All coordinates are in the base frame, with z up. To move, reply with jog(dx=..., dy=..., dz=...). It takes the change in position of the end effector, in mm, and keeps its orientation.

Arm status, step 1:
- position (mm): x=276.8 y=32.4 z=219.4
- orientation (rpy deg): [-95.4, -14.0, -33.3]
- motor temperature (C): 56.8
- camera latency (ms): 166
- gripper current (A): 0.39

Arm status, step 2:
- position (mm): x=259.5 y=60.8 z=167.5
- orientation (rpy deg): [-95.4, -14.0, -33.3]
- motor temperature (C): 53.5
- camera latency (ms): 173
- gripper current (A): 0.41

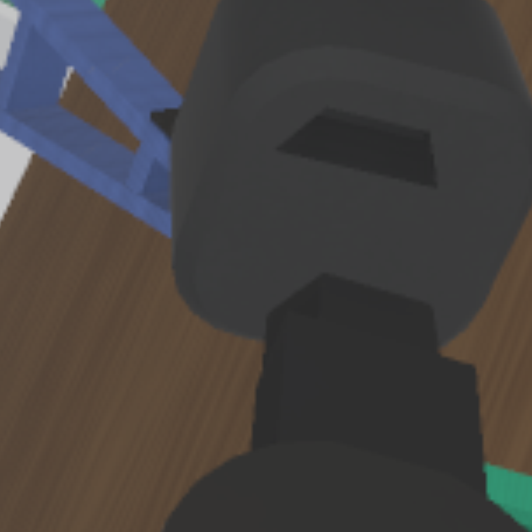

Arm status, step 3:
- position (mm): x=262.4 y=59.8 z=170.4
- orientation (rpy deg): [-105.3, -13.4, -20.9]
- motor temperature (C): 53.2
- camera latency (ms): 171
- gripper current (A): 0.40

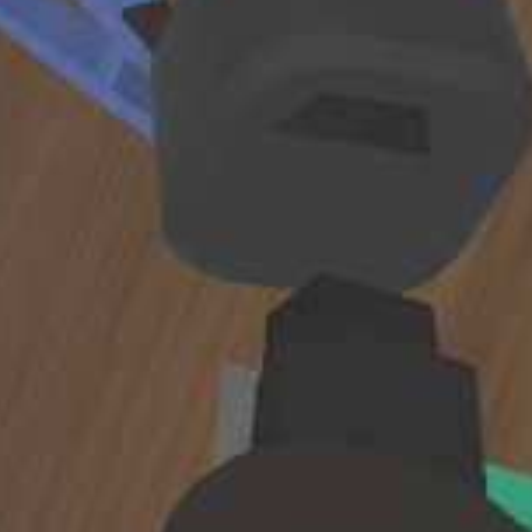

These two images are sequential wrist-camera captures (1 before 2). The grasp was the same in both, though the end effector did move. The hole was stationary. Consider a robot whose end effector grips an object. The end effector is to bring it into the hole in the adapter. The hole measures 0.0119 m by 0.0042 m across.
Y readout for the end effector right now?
59.8
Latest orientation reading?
[-105.3, -13.4, -20.9]
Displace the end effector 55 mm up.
jog(dx=0.0, dy=0.0, dz=55.0)
